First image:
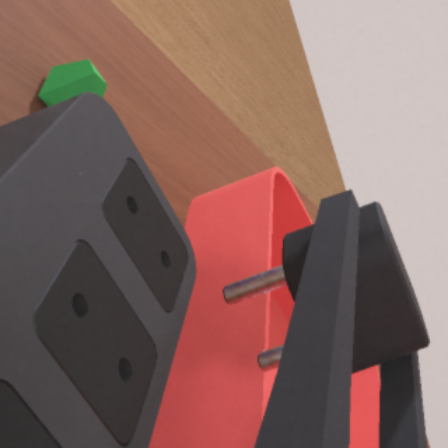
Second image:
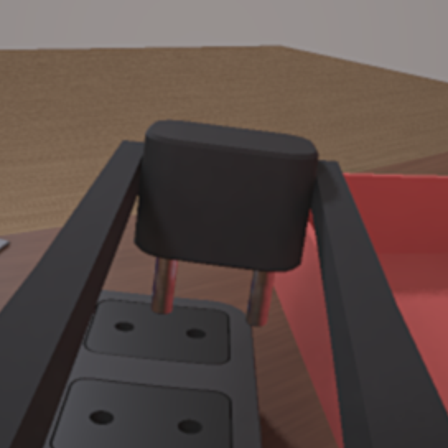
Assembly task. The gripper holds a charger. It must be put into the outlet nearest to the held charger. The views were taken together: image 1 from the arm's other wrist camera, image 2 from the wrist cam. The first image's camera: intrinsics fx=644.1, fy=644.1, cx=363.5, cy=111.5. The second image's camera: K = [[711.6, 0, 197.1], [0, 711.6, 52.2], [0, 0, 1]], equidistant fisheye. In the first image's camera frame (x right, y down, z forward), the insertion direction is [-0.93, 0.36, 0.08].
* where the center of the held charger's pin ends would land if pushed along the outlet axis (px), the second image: [196, 425]
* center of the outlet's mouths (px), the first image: [103, 338]

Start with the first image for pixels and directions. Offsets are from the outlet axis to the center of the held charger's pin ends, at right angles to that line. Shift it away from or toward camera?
Toward

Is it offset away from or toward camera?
Away

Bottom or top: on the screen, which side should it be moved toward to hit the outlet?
top
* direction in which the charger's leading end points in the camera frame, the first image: [-0.94, 0.35, 0.02]
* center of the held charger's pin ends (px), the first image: [243, 330]
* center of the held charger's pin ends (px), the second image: [208, 317]
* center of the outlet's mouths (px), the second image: [145, 422]
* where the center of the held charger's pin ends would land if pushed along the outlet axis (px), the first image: [129, 371]
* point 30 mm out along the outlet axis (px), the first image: [231, 291]
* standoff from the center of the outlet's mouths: 27.6 mm
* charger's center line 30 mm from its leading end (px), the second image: [227, 174]
